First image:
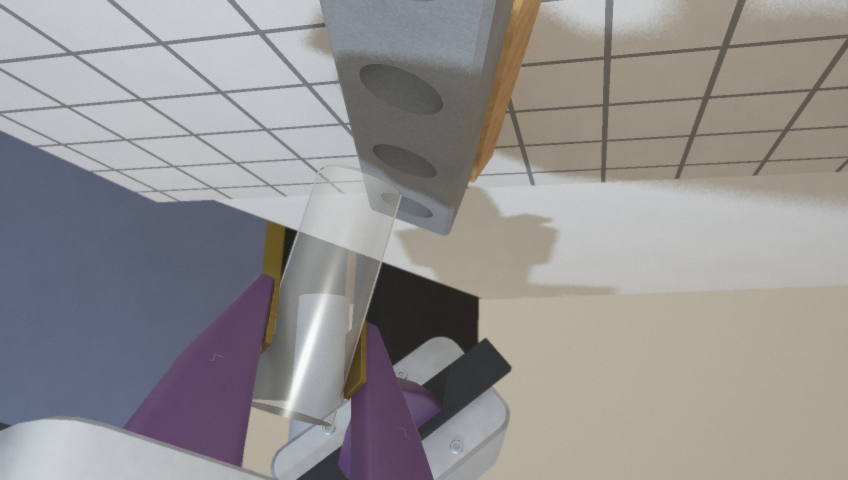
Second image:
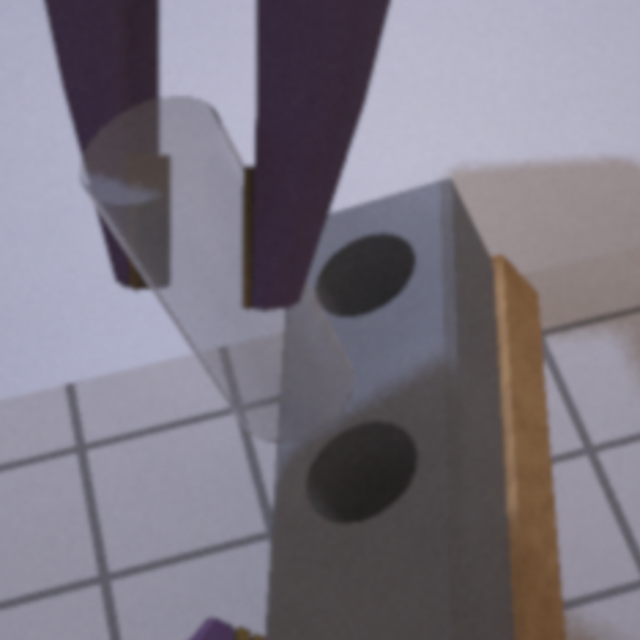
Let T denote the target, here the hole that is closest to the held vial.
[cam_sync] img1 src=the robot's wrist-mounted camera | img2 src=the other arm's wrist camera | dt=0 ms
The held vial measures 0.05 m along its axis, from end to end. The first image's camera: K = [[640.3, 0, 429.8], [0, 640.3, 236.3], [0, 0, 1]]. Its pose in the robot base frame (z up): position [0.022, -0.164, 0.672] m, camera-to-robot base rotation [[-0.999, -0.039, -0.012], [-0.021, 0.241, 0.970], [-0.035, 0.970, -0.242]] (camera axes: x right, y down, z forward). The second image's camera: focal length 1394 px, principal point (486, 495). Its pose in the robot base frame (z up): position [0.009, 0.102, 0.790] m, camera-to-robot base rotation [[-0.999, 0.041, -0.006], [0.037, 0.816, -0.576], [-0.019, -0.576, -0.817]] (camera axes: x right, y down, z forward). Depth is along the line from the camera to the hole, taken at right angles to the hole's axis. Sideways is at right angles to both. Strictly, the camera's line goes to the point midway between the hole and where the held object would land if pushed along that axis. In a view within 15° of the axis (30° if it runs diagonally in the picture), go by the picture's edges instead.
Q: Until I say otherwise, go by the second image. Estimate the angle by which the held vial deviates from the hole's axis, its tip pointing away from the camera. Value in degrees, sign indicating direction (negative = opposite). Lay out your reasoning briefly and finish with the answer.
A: Tip at (297, 395)
50 mm back along its center line: (150, 149)
If it were straight, that would be at (118, 156)
The difference has a component of 11.5 px towards the camera
At about 4.58 px/mm, that's 11.5 / 4.58 = 2.5 mm
Its back end leans asin(2.5 / 50) = 3° that way, so its tip points away from the camera
=> 3
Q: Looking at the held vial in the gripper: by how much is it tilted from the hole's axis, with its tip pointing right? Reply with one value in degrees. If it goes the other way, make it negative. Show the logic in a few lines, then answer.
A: Tip at (297, 395)
50 mm back along its center line: (150, 149)
If it were straight, that would be at (118, 156)
The difference has a component of 29.9 px right
At about 8.18 px/mm, that's 29.9 / 8.18 = 3.7 mm
Its back end leans asin(3.7 / 50) = 4° that way, so its tip points left
=> -4
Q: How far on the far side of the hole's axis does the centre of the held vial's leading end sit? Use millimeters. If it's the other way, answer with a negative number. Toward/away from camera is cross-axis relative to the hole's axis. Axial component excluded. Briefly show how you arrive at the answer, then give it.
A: The second image: tip at (297, 395), hole at (361, 471)
The first image: tip at (361, 180), hole at (401, 90)
Let g be the gap along the axis, d the offset away from the second image's camera, and s the offset to the right in the second image
s ≈ -1.0 mm
In the second image it looks 14.8 mm out along the axis: 0.68 g + 0.73 d = 14.8
In the first image it looks 20.9 mm out along the axis: 0.91 g - 0.31 d - 0.27 s = 20.9
Solving: g = 22.5 mm, d = -0.6 mm
=> -0.6
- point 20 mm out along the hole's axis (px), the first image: (367, 170)
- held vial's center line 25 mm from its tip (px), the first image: (325, 291)
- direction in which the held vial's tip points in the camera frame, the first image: [0.27, -0.94, 0.23]
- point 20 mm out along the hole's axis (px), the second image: (308, 399)
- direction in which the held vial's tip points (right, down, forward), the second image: [0.25, 0.54, 0.80]
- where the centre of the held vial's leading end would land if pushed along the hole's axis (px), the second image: (358, 476)
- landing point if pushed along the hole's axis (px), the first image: (398, 91)
